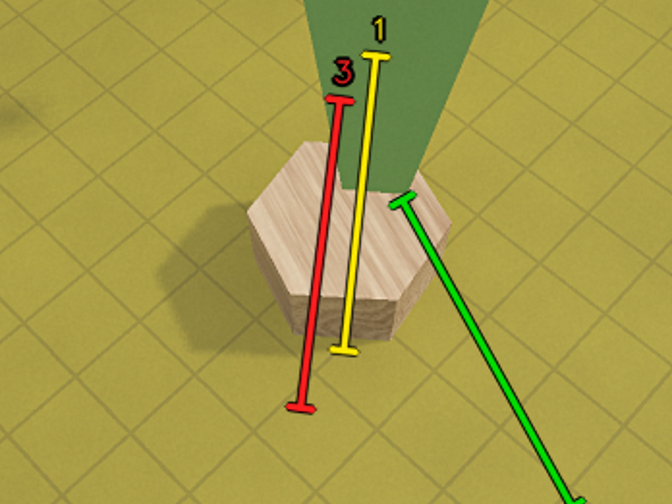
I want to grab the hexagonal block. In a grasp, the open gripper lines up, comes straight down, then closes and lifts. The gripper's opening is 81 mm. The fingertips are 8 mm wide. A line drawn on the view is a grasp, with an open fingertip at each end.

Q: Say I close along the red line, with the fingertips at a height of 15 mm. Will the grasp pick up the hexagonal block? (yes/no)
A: yes
